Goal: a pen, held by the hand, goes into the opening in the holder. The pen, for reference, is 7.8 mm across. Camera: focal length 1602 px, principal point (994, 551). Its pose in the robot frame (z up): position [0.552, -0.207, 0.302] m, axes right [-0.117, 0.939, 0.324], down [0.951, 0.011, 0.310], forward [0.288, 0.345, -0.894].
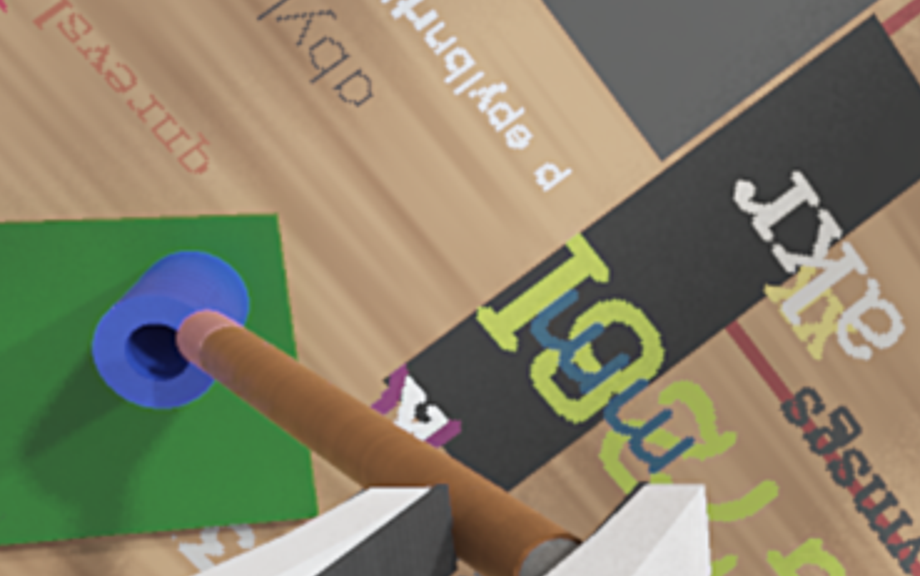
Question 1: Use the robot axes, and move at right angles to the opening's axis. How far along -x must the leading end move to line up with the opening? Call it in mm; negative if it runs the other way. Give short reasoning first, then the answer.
Move right ≈ -7.4 mm, along [-0.12, 0.99, 0.00]
Move toward the bottom of the picture ≈ 3.0 mm, along [0.99, 0.12, 0.00]
x: -7.4 × -0.12 + 3.0 × 0.99 = 3.9 mm
So: -3.9

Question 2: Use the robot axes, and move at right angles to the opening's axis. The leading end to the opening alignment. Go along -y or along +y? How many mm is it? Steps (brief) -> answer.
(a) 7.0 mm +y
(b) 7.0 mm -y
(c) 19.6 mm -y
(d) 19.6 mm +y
Move right ≈ -7.4 mm, along [-0.12, 0.99, 0.00]
Move toward the bottom of the picture ≈ 3.0 mm, along [0.99, 0.12, 0.00]
y: -7.4 × 0.99 + 3.0 × 0.12 = -7.0 mm
So: b

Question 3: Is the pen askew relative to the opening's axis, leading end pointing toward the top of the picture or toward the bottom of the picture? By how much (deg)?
up, 2°

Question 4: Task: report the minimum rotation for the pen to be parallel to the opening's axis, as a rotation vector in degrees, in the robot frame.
[20, 1, 0]

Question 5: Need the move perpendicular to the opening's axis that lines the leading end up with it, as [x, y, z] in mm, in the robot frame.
[3.9, -7.0, 0.0]

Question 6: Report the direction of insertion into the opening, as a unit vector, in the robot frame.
[0.00, 0.00, -1.00]

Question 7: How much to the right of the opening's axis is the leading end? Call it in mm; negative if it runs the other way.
7.4

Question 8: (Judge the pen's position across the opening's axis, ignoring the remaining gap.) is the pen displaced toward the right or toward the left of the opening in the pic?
toward the right

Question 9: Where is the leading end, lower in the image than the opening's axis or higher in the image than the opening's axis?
higher

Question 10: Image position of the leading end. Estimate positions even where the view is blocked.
(205, 337)

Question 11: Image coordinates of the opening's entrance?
(158, 352)

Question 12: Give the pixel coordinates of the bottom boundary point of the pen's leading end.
(208, 357)

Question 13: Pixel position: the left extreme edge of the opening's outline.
(124, 354)

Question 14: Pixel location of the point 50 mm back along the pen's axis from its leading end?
(321, 416)

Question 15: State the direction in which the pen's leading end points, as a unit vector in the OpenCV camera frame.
[-0.63, -0.28, 0.72]

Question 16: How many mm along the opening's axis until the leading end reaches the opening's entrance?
Unclear from nearly end-on: about 0 to 20 mm. A look from the side would settle it.

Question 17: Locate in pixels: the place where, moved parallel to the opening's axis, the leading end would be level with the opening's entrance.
(211, 328)

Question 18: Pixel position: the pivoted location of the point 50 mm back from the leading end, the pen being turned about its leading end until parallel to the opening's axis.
(154, 421)
